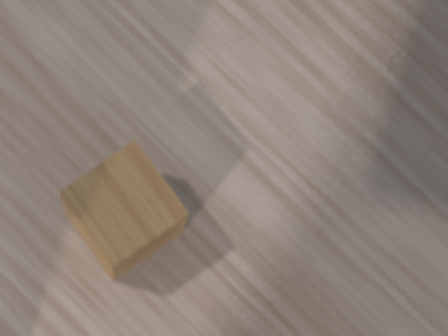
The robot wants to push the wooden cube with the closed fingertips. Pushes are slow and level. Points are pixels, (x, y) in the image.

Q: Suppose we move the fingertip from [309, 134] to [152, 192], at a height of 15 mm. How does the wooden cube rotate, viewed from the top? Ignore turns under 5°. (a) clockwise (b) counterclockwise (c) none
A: c
